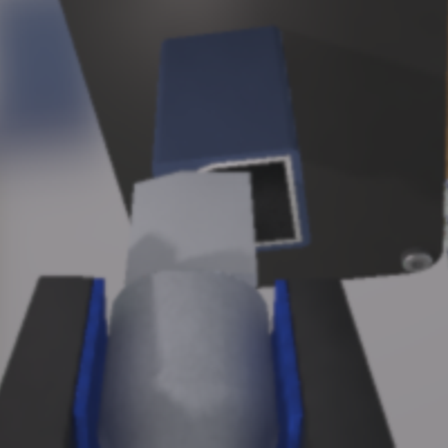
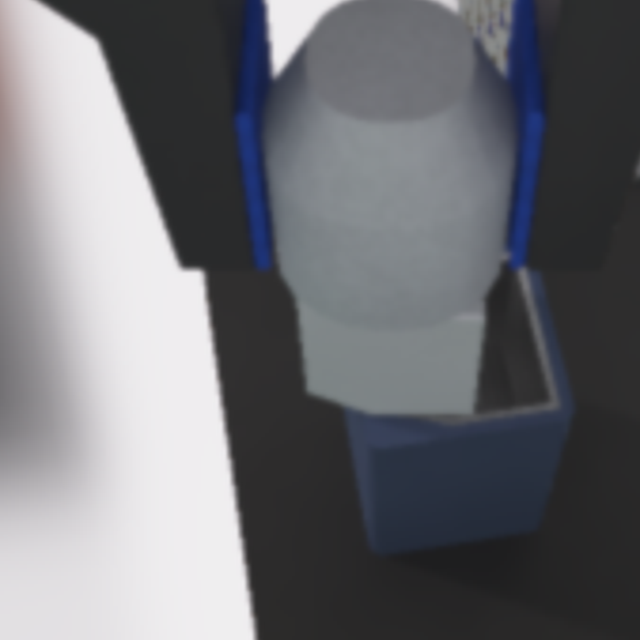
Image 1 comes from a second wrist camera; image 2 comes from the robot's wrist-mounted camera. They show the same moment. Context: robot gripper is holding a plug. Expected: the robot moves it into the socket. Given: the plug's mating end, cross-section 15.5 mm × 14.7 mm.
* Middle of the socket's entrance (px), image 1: (234, 206)
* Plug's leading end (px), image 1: (191, 211)
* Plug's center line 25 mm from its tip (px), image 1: (188, 417)
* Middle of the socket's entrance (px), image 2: (452, 340)
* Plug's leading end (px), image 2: (390, 343)
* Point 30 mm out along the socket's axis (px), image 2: (475, 96)
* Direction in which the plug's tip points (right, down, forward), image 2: [0.00, 0.37, 0.93]
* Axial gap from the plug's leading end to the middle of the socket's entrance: 0.4 mm
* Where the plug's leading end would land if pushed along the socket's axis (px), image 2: (390, 345)
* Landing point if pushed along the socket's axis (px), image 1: (191, 209)
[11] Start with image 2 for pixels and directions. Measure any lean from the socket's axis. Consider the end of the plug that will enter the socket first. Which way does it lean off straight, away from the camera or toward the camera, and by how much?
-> Toward the camera, 2°
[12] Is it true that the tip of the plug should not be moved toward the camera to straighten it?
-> Yes
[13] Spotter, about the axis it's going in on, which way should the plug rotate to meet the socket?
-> Counterclockwise
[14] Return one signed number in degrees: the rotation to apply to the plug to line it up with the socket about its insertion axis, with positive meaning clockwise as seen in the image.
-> -10
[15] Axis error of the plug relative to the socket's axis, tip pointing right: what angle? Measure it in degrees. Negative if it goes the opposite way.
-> 0
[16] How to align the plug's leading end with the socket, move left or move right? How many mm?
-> Right, 5.7 mm
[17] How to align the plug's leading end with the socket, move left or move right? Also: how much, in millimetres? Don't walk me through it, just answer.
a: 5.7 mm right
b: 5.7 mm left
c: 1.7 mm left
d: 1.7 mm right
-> a
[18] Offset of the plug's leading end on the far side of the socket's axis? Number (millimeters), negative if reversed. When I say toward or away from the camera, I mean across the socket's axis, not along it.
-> -0.8
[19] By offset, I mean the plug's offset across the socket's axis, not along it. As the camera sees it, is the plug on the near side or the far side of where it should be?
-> the near side
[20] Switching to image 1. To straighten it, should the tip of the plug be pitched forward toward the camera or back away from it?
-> The tip should be pitched forward toward the camera.
